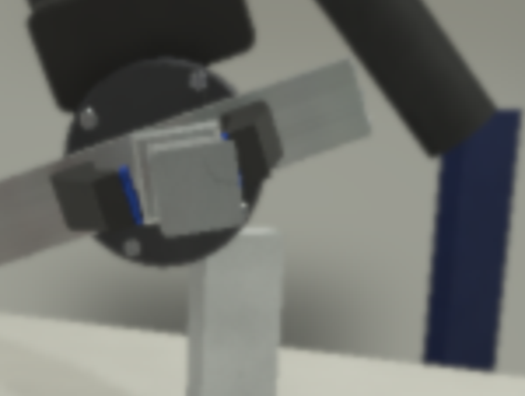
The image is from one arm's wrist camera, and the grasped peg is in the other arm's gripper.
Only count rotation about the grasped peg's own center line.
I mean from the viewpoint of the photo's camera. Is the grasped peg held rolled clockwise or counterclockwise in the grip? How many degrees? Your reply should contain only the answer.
Clockwise, 10 degrees
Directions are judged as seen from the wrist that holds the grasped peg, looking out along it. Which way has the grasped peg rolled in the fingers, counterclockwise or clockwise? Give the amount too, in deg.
Counterclockwise, 10 degrees
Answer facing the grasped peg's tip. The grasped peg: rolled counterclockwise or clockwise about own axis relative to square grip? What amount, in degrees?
Clockwise, 10 degrees
